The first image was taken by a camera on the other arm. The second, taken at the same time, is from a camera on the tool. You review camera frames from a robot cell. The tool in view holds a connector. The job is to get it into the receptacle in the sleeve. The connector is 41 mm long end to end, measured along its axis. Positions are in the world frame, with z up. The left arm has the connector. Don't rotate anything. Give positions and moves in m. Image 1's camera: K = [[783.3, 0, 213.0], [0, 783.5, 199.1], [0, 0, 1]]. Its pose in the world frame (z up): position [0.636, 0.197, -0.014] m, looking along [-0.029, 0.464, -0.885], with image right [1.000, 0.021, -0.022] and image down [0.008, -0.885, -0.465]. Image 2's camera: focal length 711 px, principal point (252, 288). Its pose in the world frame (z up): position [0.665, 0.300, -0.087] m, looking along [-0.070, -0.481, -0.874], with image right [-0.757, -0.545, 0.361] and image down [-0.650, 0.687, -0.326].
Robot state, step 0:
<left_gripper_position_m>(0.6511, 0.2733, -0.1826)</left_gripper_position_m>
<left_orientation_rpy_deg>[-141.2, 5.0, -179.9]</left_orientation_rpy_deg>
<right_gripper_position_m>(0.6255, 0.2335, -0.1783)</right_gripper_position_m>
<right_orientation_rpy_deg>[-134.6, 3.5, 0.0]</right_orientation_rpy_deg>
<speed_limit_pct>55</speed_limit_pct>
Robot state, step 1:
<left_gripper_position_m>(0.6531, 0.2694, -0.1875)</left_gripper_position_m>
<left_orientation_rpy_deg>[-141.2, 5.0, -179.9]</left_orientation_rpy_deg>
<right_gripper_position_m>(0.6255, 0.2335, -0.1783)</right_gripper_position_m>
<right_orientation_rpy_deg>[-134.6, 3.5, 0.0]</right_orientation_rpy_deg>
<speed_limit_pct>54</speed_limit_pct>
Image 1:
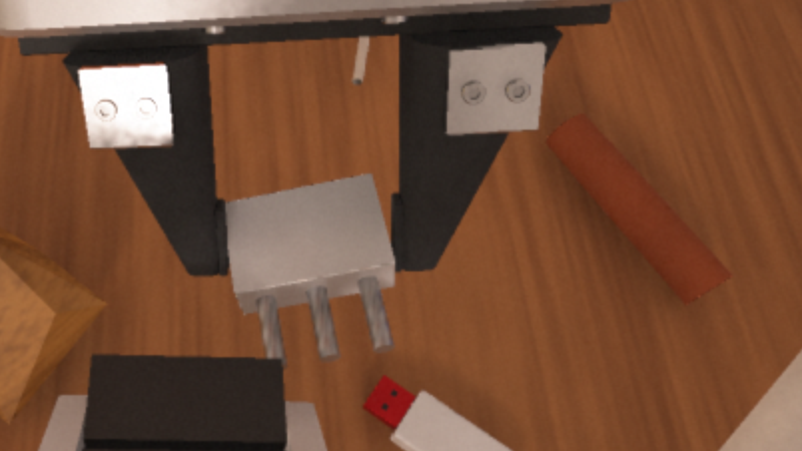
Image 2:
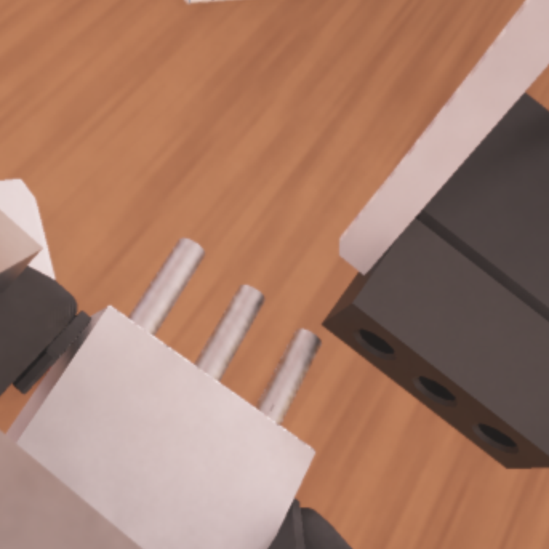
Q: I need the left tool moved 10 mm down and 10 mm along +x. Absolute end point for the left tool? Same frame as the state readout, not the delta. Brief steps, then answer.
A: Now at (0.6531, 0.2694, -0.1875)
Move by (0.0100, 0.0000, -0.0100)
x: 0.6531 + 0.0100 = 0.6631
y: 0.2694 + 0.0000 = 0.2694
z: -0.1875 - 0.0100 = -0.1975
Answer: (0.6631, 0.2694, -0.1975)
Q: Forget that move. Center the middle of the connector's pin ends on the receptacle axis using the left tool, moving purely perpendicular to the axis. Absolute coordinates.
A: (0.6214, 0.2693, -0.1829)
